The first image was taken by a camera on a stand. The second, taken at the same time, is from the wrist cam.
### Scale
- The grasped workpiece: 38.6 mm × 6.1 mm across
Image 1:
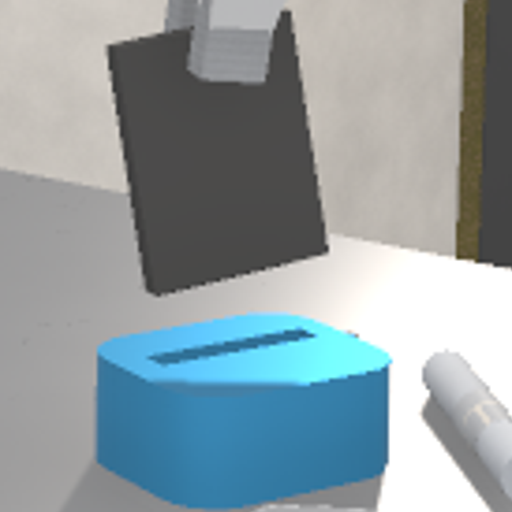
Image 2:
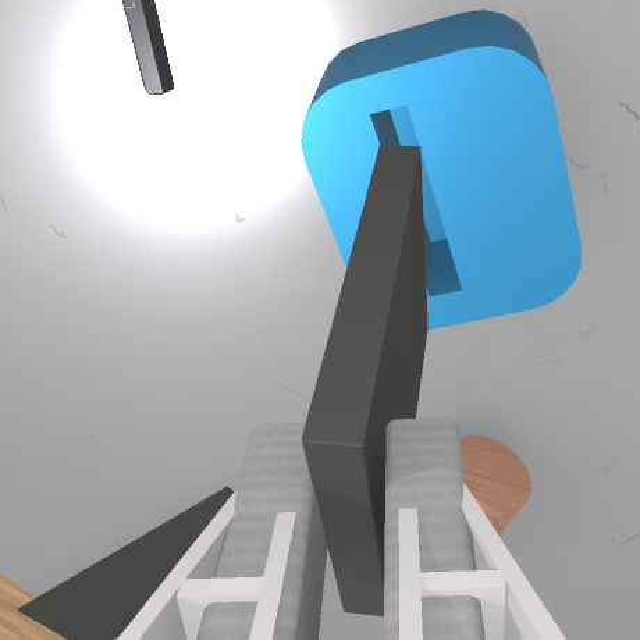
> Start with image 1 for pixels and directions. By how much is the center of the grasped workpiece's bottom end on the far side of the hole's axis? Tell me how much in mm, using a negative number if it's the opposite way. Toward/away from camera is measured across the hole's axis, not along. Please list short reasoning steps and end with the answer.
Image 1: leading end at (237, 272), hole at (232, 346)
Image 2: leading end at (406, 245), hole at (419, 208)
Let g be the gap along the axis, d the offset away from image 1's camera, and s the offset to the right in image 1
s ≈ 0.6 mm
In image 1 it looks 14.9 mm out along the axis: 0.95 g + 0.3 d = 14.9
In image 2 it looks -1.8 mm across the axis (right is positive): -0.95 d + 0.31 s = -1.8
Solving: g = 15.0 mm, d = 2.1 mm
Answer: 2.1

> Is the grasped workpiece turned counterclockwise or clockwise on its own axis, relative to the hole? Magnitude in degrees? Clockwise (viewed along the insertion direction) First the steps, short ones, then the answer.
Across its leading end, its midline runs from (150, 294) to (323, 251)
Matched to the hole, that would run from (160, 298) to (312, 248)
So it's rolled about 14° clockwise
Answer: clockwise, 14°

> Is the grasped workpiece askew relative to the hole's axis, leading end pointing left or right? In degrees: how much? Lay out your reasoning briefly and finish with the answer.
Leading end at (237, 272)
30 mm back along its center line: (215, 130)
If it were straight, that would be at (241, 129)
The difference has a component of 26.6 px left
At about 4.91 px/mm, that's 26.6 / 4.91 = 5.4 mm
Its back end leans asin(5.4 / 30) = 10° that way, so its leading end points right
Answer: right, 10°

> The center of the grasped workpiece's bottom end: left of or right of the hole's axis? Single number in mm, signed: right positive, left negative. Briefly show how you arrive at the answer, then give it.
Leading end at (237, 272), hole at (232, 346)
Gap along the axis ≈ 15.0 mm
Pushed straight in, it lands at (236, 343)
Its miss has a component of 3.0 px right
Scale that way ≈ 4.89 px/mm
Offset = 3.0 / 4.89 = 0.6 mm
Answer: 0.6

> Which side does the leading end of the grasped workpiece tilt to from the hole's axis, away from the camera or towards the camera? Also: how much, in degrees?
towards, 1°

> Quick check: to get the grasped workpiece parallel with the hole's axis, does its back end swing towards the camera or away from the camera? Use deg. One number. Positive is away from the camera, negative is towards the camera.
-1
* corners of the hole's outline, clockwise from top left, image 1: (144, 356), (299, 328), (318, 336), (163, 365)
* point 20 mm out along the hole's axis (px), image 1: (235, 251)
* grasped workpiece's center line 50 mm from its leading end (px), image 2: (354, 528)
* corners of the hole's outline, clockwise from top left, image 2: (369, 114), (407, 104), (462, 290), (429, 296)
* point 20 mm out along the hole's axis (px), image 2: (416, 268)
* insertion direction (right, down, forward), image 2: [0.06, -0.54, 0.84]
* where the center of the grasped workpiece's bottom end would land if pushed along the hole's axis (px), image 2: (409, 201)

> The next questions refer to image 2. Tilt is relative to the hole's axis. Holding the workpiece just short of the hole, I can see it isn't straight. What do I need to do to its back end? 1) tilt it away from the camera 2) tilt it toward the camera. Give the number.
2

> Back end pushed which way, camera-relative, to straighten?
Toward the camera.

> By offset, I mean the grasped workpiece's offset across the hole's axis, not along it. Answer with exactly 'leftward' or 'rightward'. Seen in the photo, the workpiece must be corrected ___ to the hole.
rightward

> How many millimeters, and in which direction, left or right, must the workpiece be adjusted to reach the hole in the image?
1.8 mm, right
